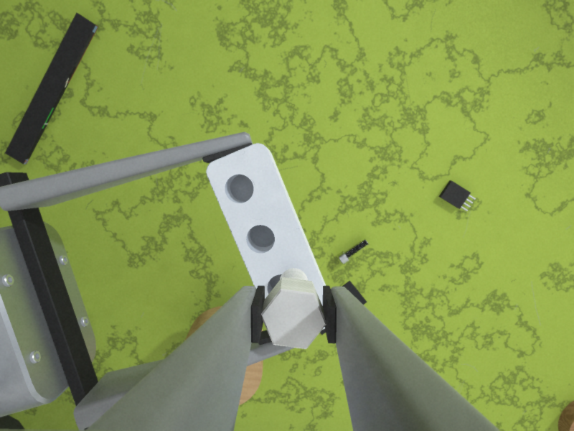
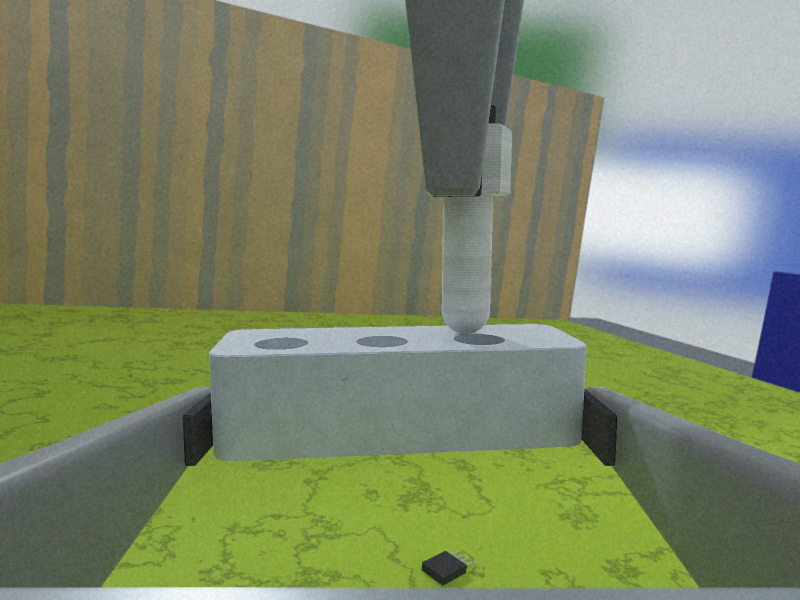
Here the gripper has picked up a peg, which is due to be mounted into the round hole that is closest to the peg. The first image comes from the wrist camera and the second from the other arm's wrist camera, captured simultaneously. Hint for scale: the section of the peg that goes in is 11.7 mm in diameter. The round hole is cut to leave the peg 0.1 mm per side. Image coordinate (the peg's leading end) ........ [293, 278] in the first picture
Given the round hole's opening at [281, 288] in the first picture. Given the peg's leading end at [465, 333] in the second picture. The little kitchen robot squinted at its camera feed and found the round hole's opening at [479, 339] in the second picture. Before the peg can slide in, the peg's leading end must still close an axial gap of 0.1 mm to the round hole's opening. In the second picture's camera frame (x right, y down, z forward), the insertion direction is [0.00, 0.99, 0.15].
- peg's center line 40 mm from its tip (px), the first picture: [293, 310]
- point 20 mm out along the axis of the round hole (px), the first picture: [279, 303]
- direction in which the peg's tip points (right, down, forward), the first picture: [0.02, -0.10, 0.99]
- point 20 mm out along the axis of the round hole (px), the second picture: [481, 253]
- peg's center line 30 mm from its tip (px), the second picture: [467, 209]
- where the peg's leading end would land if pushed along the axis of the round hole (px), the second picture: [465, 333]
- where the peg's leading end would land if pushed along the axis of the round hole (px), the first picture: [293, 278]

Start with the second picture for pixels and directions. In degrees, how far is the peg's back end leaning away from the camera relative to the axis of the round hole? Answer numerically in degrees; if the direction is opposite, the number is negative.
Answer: 0

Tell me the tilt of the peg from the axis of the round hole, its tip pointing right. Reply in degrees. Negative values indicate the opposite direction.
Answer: 0

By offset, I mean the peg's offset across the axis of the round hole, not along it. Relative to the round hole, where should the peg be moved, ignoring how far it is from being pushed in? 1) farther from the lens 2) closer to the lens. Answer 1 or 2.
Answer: 2

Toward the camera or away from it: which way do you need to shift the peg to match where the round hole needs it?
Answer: Toward
